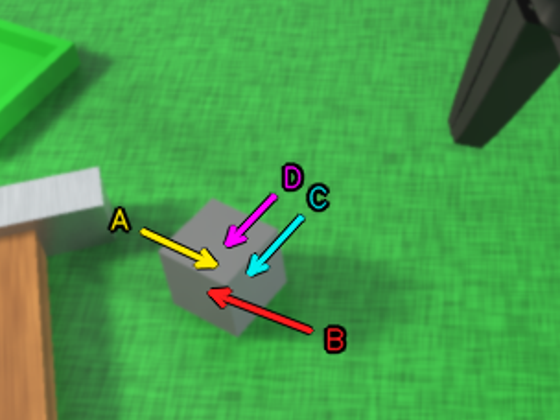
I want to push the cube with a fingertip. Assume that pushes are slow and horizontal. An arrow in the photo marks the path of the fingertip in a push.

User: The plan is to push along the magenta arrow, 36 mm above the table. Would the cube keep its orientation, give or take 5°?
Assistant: Yes.
